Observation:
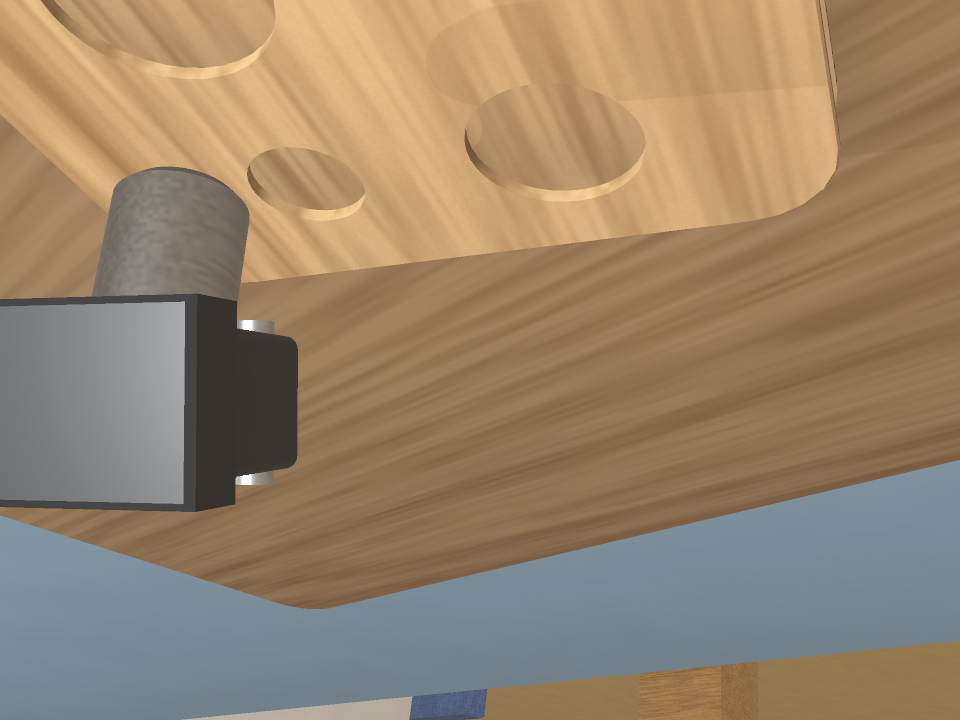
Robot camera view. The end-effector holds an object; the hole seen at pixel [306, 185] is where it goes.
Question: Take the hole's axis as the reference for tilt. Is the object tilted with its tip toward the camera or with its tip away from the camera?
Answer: It's tilted 2° with its tip toward the camera.
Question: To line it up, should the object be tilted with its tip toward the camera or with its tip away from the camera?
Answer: Tilt it 2° with its tip away from the camera.
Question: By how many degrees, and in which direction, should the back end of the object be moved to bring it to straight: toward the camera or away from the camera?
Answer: 2°, toward the camera
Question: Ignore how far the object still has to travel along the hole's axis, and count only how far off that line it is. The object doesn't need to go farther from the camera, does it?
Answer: Yes, it does.
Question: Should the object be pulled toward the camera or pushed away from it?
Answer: pushed
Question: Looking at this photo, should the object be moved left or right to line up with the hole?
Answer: It should be moved right.
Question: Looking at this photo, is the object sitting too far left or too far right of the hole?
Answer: It's sitting too far left.
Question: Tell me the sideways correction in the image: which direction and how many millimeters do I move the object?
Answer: Right, 19.1 mm
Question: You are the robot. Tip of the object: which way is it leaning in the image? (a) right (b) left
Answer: b
